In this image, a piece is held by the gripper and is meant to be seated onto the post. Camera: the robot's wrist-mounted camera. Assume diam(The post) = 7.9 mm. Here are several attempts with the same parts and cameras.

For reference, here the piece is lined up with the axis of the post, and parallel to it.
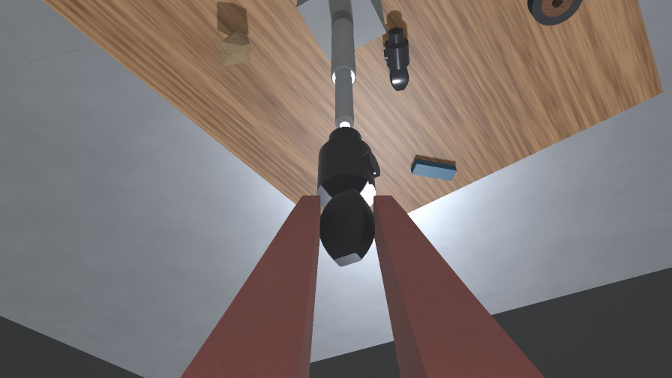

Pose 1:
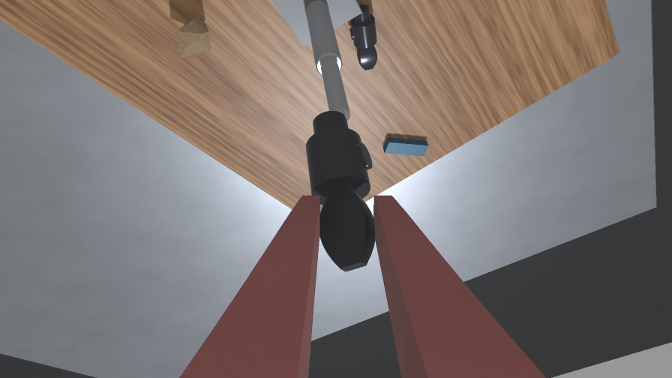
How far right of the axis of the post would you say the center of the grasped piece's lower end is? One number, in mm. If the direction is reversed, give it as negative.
-4.5
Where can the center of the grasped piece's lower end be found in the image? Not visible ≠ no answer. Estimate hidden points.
[329, 121]
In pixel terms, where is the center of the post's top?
[341, 119]
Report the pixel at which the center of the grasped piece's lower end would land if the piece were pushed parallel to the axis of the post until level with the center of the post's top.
[328, 116]
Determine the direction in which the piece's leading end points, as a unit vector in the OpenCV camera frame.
[-0.13, -0.86, 0.50]
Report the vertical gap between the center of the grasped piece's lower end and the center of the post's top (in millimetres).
2.8

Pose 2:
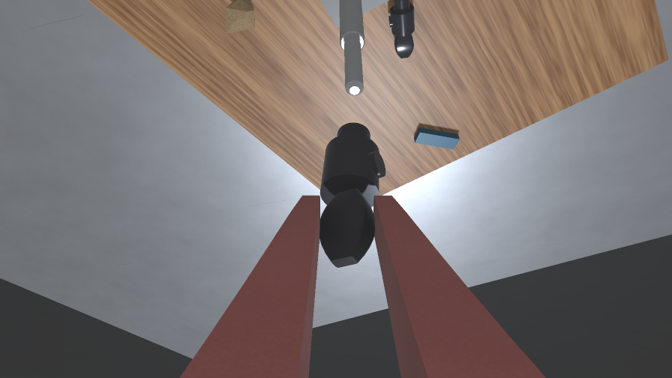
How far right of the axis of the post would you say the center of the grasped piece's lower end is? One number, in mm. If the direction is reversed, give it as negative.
-1.1
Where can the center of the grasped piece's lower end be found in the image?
[353, 134]
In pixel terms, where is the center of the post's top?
[354, 90]
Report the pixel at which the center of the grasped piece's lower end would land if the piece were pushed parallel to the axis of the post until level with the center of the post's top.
[352, 98]
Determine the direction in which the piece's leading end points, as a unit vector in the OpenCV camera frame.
[0.08, -0.75, 0.66]
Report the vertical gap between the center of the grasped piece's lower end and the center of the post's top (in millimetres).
23.1

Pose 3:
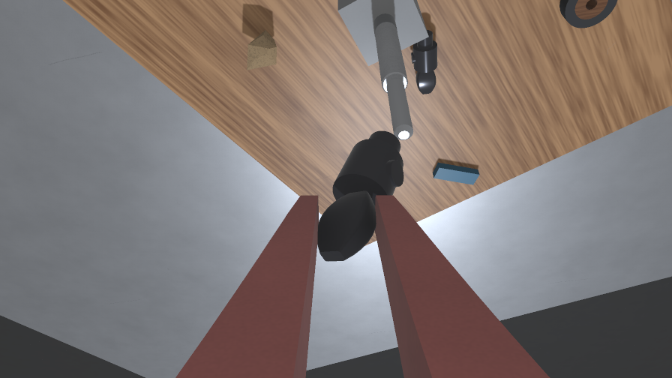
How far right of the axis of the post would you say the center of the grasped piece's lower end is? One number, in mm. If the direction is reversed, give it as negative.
-8.0
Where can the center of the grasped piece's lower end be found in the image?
[384, 144]
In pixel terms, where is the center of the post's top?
[404, 135]
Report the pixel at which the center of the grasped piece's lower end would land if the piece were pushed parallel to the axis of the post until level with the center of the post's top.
[384, 139]
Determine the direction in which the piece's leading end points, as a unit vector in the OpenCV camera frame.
[0.35, -0.66, 0.67]
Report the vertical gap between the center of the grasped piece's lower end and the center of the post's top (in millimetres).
3.0

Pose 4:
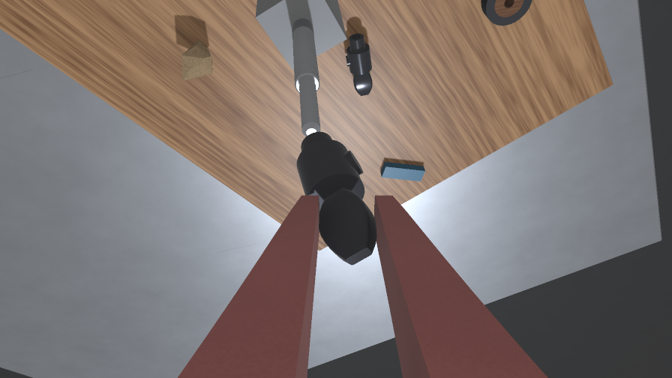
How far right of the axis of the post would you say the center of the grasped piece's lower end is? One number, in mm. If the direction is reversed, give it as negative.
1.7
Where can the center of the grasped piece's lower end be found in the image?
[316, 145]
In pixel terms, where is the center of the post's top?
[311, 132]
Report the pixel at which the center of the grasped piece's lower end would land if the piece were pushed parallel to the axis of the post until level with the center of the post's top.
[315, 132]
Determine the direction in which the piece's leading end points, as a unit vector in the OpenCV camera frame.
[-0.25, -0.65, 0.71]
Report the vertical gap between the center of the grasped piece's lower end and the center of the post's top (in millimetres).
8.6

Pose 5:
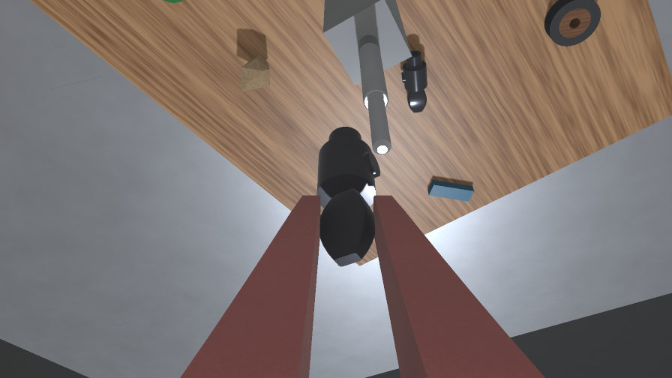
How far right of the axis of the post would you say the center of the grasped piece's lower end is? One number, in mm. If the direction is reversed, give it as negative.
-14.6
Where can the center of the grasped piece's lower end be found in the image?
[345, 139]
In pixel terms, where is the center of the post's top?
[382, 149]
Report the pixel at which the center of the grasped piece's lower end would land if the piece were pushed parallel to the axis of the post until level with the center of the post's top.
[345, 138]
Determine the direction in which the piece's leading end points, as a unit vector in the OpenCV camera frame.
[0.00, -0.71, 0.70]
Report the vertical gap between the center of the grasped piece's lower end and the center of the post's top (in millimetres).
0.9

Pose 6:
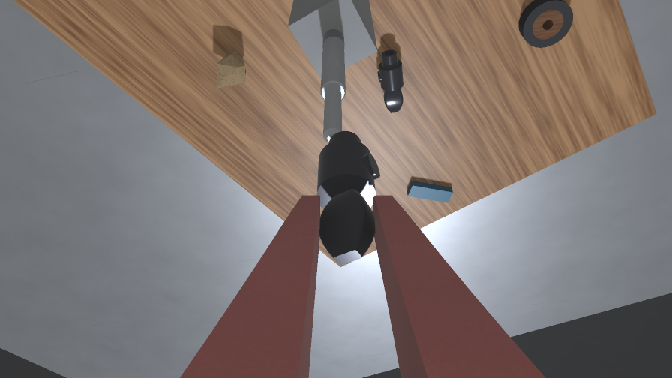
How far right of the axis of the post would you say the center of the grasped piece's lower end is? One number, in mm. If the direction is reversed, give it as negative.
5.0
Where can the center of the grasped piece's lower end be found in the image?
[344, 144]
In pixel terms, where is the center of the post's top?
[332, 138]
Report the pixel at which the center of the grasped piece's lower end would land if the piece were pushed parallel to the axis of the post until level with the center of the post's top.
[344, 138]
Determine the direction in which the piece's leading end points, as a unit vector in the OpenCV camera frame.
[0.00, -0.66, 0.75]
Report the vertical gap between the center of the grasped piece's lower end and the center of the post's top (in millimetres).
3.9

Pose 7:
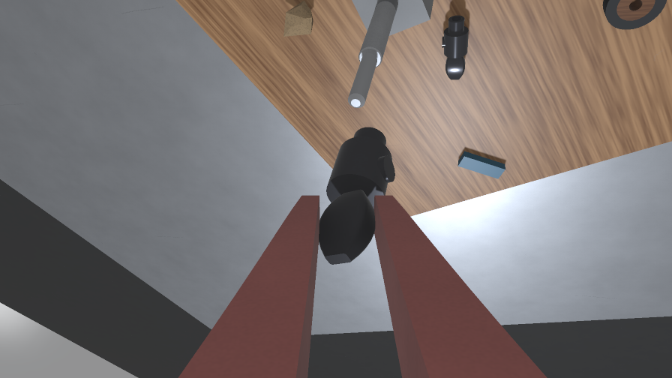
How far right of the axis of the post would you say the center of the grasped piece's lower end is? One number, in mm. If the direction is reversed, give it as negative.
10.1
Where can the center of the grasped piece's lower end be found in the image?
[369, 139]
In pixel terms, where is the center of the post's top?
[355, 103]
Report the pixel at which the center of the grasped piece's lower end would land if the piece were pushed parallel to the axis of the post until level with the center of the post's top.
[379, 101]
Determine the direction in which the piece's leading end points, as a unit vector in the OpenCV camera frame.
[0.22, -0.70, 0.68]
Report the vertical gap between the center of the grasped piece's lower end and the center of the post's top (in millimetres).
25.5
